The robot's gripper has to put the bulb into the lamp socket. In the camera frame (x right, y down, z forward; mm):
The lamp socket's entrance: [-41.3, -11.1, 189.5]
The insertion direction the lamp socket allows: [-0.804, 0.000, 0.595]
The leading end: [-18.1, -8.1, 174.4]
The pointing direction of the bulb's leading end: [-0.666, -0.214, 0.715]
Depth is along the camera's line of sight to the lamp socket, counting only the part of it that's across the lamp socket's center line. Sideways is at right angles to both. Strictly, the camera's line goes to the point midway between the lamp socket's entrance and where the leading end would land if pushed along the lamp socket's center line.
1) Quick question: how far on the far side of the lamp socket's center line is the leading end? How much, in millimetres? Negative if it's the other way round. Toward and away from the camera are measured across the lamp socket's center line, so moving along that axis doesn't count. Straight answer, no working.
1.4
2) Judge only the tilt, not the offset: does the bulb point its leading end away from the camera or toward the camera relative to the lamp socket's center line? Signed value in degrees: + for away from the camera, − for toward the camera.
11
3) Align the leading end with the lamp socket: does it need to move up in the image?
Yes
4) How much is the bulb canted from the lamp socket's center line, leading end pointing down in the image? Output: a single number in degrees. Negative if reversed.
-12
